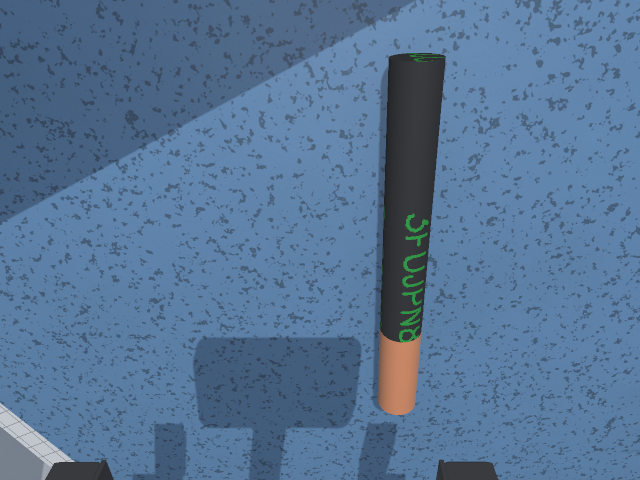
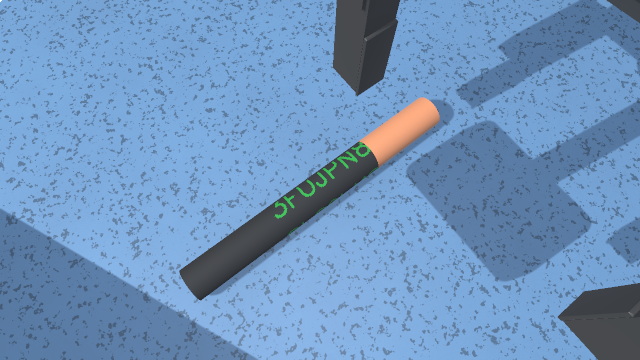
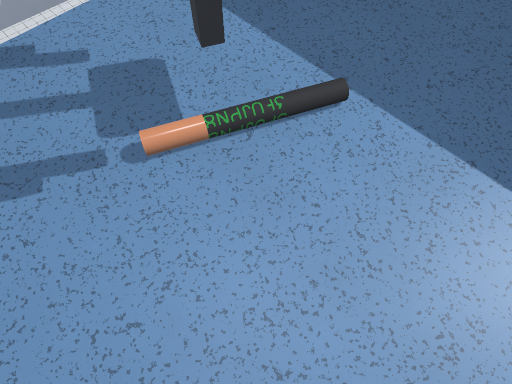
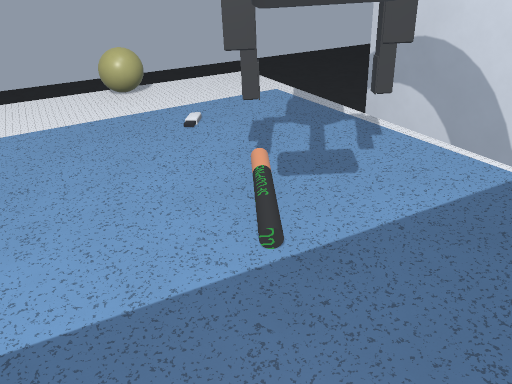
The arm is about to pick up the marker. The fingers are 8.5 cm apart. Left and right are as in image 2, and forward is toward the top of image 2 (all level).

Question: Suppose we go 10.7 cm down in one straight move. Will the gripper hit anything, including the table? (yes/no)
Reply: yes
